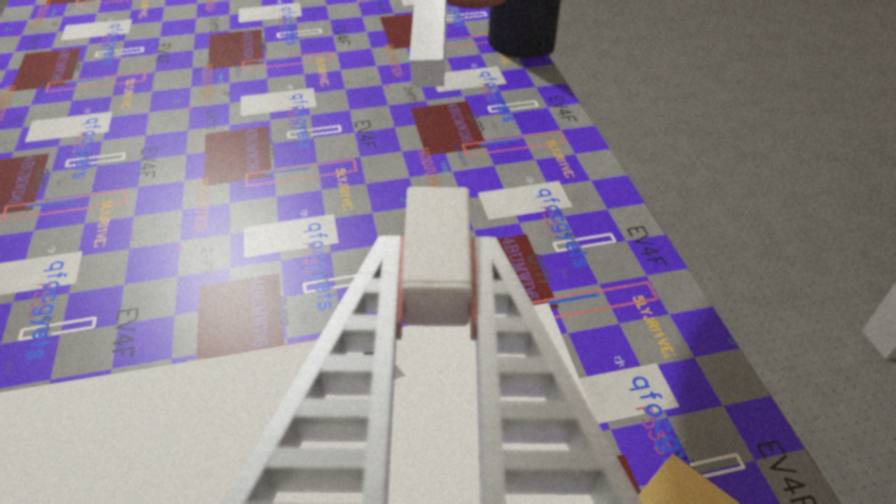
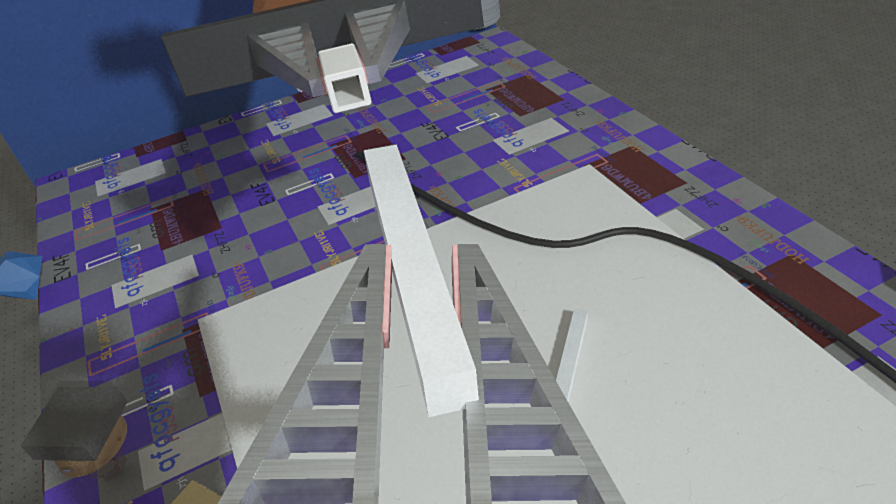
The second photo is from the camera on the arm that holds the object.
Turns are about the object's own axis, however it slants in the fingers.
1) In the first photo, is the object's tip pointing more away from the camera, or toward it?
Toward
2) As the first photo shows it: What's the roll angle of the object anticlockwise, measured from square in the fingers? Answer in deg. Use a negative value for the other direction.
-6
